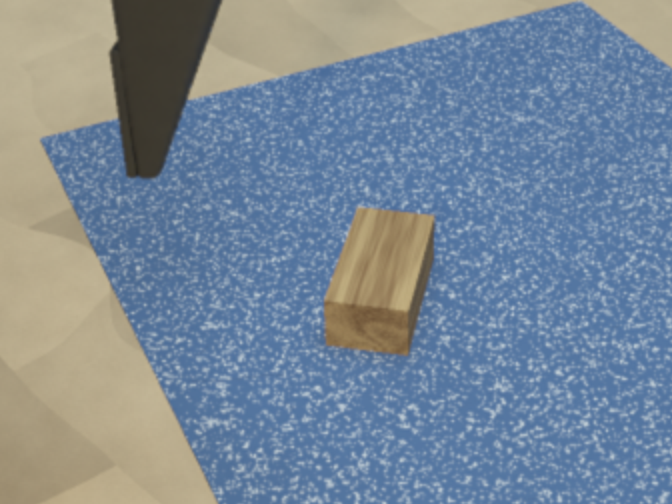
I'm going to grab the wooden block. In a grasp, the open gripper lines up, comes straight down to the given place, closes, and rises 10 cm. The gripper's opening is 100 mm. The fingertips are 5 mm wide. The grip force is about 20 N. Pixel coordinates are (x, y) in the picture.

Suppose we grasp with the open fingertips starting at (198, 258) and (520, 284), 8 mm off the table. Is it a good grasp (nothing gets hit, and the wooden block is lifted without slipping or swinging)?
Yes
